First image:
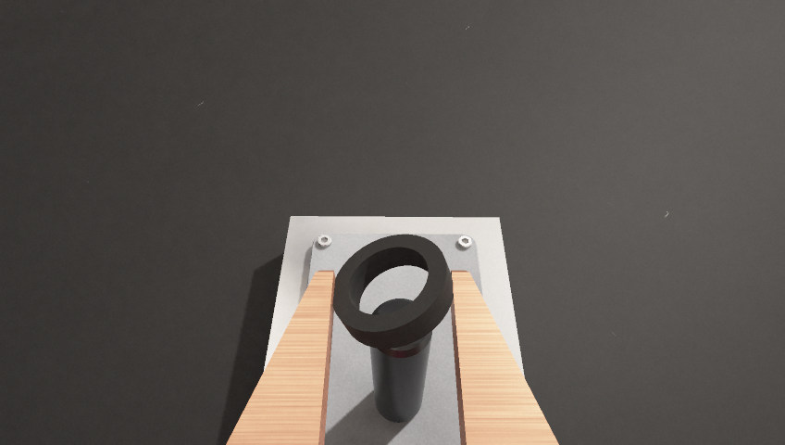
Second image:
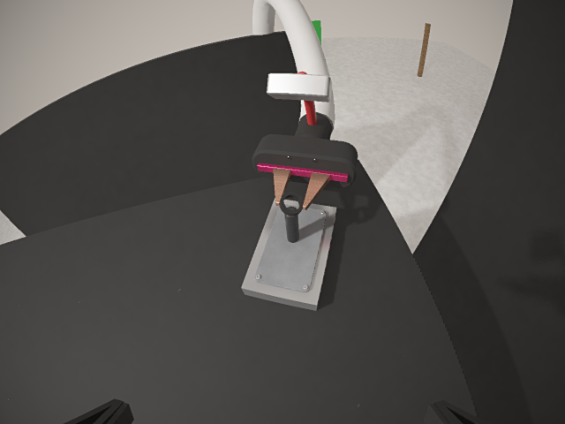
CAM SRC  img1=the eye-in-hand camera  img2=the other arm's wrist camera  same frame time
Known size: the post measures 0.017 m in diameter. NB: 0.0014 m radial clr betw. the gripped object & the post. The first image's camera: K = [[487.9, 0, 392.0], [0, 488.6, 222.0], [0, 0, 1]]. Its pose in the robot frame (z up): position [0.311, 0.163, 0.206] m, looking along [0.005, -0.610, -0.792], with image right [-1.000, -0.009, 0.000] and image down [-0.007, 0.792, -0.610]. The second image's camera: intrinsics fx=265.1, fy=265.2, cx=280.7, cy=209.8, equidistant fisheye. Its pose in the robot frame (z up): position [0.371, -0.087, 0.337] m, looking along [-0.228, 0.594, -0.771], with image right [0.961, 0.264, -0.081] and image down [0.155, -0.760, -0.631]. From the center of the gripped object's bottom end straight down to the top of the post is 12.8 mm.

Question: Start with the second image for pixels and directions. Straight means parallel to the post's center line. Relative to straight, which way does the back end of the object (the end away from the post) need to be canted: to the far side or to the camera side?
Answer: Far side

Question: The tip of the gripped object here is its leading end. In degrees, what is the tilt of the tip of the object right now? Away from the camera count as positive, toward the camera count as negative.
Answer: +15°

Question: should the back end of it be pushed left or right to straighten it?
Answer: left

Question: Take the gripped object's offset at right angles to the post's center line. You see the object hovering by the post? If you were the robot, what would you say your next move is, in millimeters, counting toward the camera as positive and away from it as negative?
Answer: -1.3 mm
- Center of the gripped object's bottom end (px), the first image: [397, 297]
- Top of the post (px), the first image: [400, 324]
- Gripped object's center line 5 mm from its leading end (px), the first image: [390, 284]
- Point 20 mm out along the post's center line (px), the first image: [401, 285]
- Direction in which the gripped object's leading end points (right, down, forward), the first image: [0.33, 0.69, 0.64]
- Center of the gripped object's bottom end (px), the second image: [290, 205]
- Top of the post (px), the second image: [290, 211]
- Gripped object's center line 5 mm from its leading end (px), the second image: [291, 203]
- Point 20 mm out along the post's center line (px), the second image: [290, 200]
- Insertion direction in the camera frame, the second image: [0.08, 0.63, 0.77]
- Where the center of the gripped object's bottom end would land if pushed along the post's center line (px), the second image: [291, 211]
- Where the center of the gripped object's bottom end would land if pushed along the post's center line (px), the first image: [396, 321]

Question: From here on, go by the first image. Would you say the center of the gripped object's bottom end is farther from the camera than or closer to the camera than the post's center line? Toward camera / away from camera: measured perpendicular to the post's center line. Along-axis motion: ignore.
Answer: Farther

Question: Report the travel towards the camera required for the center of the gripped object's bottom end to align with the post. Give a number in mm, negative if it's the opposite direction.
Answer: 1.0

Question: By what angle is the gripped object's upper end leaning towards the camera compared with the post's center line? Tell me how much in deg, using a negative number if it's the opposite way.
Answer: -9
